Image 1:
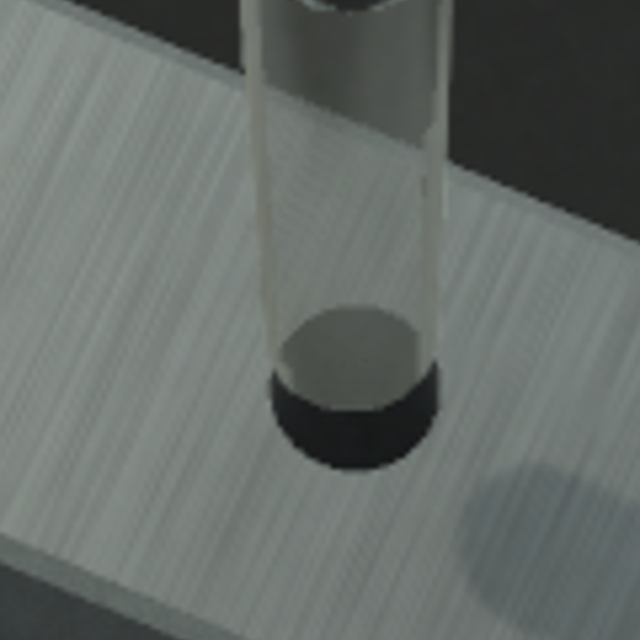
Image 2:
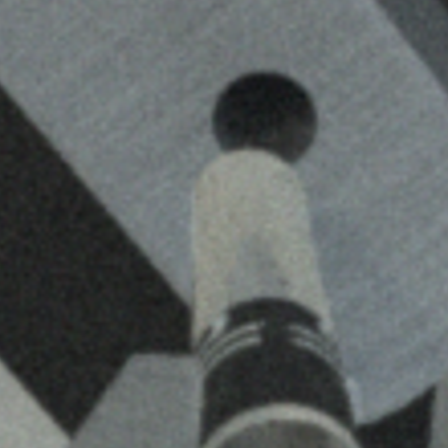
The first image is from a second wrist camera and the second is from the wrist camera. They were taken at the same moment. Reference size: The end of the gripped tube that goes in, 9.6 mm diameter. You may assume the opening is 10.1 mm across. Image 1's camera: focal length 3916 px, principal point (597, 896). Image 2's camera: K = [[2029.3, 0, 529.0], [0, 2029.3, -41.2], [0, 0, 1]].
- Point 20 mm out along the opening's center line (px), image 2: (255, 192)
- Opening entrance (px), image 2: (264, 121)
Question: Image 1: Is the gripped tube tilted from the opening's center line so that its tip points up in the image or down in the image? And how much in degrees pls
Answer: Down, 7 degrees
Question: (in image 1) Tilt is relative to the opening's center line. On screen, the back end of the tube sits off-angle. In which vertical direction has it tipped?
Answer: Up
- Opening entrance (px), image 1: (355, 388)
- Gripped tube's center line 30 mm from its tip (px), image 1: (347, 83)
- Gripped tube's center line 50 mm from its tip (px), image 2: (268, 388)
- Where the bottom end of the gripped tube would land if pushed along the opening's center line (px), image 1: (357, 418)
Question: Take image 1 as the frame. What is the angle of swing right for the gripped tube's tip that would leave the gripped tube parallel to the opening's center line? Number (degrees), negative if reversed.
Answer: +1
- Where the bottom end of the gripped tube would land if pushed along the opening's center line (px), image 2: (256, 138)
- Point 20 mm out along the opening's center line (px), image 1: (348, 291)
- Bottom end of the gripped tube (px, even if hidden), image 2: (247, 200)
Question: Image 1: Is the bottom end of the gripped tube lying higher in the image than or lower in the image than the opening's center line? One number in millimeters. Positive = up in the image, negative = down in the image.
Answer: -1.8
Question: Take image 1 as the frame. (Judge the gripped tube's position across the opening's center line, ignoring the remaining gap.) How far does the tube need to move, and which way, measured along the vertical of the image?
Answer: 1.8 mm toward the top
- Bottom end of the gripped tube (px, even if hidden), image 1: (351, 336)
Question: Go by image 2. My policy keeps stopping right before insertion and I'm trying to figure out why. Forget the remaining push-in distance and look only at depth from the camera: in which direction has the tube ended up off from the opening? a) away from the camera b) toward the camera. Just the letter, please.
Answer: a
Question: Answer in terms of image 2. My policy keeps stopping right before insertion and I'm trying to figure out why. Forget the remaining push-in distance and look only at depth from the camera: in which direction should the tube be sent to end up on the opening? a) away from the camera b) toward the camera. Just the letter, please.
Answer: b
